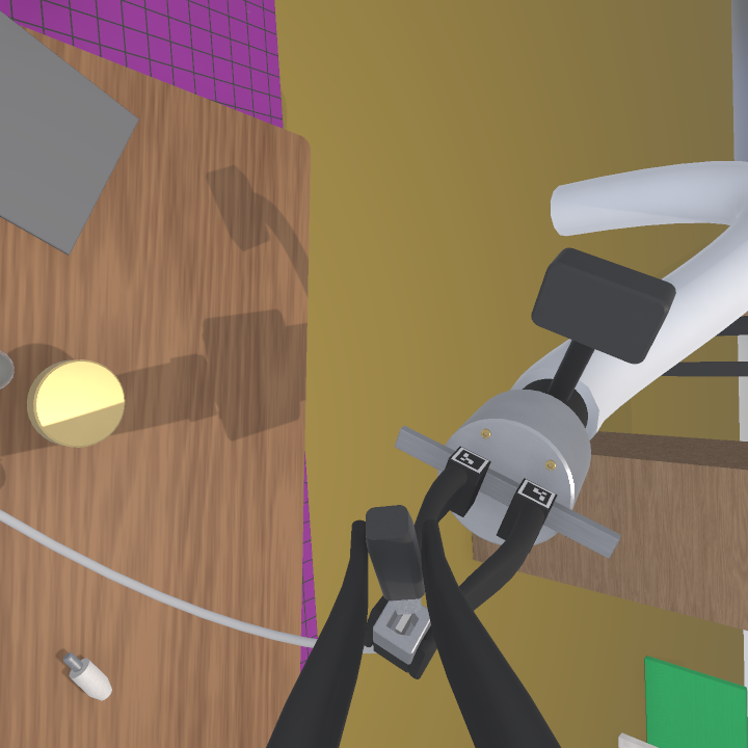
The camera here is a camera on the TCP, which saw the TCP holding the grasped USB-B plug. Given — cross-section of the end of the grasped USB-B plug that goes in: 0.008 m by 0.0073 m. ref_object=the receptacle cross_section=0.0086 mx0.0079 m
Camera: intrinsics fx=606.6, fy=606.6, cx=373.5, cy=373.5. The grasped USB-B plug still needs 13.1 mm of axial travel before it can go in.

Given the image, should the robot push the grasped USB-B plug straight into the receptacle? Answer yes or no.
No. Swing the grasped USB-B plug's rear end 10° to the right and 5° toward the viewer, pivoting on its tip. Twist it 32° clockwise, as seen from its rear end. Shift the grasped USB-B plug 1 mm to the left and 2 mm toward the viewer. Then guide it straight in.

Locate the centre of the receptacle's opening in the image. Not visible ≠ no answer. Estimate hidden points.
[403, 620]

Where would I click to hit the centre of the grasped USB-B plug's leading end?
[409, 601]

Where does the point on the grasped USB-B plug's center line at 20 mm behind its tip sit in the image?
[400, 569]

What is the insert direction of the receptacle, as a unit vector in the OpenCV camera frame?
[0.00, 0.63, 0.78]

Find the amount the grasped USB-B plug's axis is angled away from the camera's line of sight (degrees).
25°

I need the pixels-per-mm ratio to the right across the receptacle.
3.2

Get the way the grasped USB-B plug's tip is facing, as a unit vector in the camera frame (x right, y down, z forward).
[0.16, 0.70, 0.70]

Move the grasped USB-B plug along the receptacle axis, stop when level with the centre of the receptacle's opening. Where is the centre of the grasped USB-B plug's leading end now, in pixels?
[407, 615]

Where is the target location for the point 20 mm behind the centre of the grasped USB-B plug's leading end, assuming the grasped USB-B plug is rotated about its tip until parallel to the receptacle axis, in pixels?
[412, 577]
